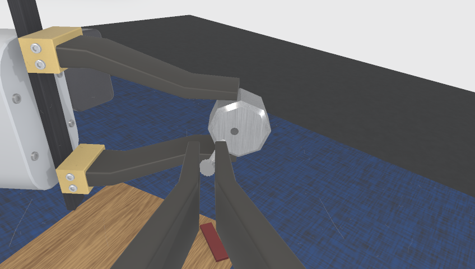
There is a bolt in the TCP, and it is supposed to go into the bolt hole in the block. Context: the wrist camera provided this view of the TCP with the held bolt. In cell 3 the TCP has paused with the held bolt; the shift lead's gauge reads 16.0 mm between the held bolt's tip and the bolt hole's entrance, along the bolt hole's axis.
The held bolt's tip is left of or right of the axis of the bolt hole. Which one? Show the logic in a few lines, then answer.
Tip at (223, 141), bolt hole at (234, 131)
Gap along the axis ≈ 16.0 mm
Pushed straight in, it lands at (224, 126)
Its miss has a component of 10.2 px left
Scale that way ≈ 1.9 px/mm
Offset = 10.2 / 1.9 = 5.4 mm
Final answer: left
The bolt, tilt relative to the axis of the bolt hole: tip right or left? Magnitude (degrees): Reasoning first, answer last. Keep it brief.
Tip at (223, 141)
20 mm back along its center line: (210, 163)
If it were straight, that would be at (222, 164)
The difference has a component of 12.0 px left
At about 2.33 px/mm, that's 12.0 / 2.33 = 5.2 mm
Its tail end leans asin(5.2 / 20) = 15° that way, so its tip points right
Final answer: right, 15 degrees
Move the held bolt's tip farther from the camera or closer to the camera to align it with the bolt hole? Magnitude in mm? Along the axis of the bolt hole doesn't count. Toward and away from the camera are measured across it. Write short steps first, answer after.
Tip at (223, 141), bolt hole at (234, 131)
Gap along the axis ≈ 16.0 mm
Pushed straight in, it lands at (224, 126)
Its miss has a component of 4.3 px closer to the camera
Scale that way ≈ 1.69 px/mm
Offset = 4.3 / 1.69 = 2.5 mm
Final answer: farther, 2.5 mm
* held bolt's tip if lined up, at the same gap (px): (234, 146)
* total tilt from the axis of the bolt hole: 15 degrees
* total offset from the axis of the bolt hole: 5.9 mm
